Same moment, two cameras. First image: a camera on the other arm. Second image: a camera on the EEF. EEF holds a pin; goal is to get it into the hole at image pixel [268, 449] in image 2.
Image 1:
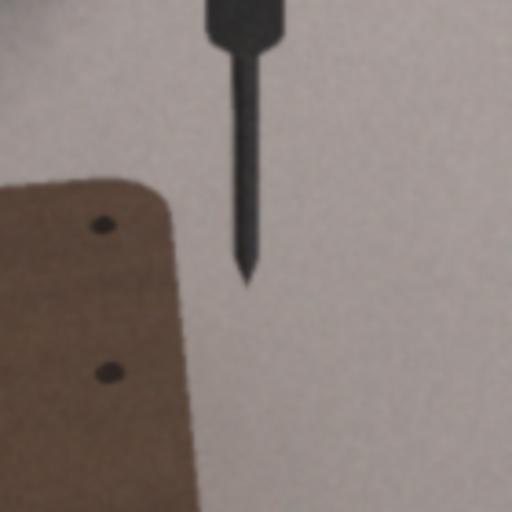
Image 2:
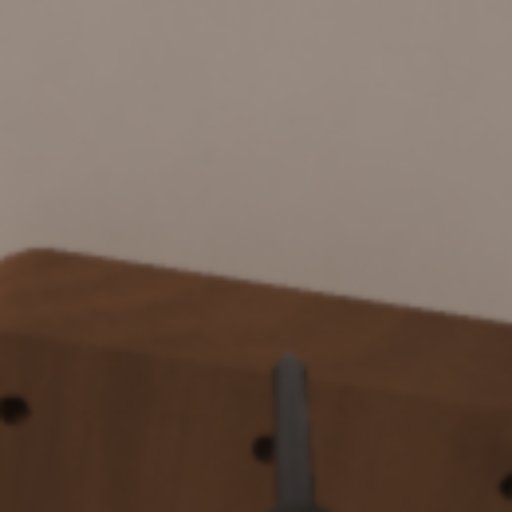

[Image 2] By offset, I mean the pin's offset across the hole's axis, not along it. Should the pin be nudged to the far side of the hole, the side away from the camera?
Yes

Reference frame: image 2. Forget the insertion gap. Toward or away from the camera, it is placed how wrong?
Too much toward the camera

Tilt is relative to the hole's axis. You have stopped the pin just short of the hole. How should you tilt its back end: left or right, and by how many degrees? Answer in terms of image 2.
Left, 2°

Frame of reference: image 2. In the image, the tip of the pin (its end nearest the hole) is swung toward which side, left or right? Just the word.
left

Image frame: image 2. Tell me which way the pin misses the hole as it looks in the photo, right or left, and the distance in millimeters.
Right, 2 millimeters

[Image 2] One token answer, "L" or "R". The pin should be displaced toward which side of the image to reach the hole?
L

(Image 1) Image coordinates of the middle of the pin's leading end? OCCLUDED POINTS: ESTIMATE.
[247, 285]

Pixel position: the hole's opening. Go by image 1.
[110, 373]

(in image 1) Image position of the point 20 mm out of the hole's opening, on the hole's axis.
[98, 255]

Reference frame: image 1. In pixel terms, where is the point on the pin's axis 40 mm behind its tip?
[245, 25]

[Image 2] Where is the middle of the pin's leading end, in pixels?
[288, 353]

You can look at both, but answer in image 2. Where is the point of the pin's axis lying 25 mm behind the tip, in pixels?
[293, 467]

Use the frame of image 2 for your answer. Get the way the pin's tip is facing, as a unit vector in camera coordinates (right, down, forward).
[-0.03, -0.47, 0.88]

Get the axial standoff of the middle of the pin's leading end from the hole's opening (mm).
13 mm

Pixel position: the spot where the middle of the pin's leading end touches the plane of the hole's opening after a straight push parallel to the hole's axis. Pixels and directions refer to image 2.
[290, 307]

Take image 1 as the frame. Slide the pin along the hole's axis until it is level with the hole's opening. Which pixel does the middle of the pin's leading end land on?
[249, 357]

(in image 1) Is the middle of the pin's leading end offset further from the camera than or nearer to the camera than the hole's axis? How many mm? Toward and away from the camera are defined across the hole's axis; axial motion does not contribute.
Further, 1 mm
